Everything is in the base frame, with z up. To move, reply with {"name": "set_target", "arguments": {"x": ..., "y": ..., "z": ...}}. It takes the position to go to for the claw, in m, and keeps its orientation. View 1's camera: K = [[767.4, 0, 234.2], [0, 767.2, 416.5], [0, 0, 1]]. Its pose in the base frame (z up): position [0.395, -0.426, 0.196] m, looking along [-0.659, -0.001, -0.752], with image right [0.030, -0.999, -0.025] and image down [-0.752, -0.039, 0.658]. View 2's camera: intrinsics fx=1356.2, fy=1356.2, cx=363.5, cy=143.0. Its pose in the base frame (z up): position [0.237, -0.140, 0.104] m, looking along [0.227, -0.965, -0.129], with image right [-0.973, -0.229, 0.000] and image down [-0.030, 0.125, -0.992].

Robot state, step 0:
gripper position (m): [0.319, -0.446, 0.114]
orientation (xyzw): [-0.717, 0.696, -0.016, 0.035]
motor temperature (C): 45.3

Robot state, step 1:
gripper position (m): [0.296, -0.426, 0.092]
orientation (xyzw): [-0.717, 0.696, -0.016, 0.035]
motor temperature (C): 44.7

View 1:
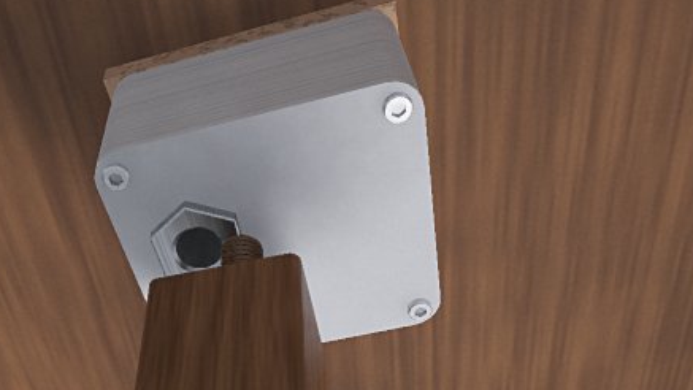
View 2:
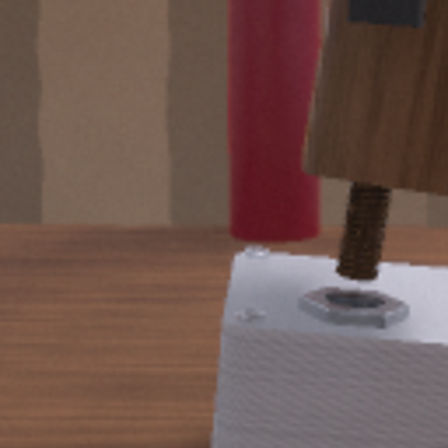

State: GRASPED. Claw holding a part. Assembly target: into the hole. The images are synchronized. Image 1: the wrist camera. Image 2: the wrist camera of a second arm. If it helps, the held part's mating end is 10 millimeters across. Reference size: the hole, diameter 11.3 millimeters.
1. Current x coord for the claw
0.296
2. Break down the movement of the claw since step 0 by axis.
[-0.023, 0.020, -0.022]
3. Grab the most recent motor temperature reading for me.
44.7 C
